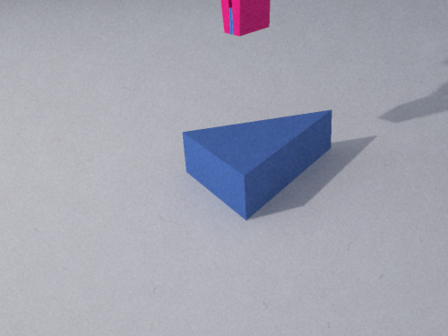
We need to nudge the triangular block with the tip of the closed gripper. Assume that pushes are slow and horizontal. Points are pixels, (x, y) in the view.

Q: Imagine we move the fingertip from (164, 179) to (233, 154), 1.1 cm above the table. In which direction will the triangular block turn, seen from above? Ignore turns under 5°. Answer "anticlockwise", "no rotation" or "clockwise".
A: clockwise
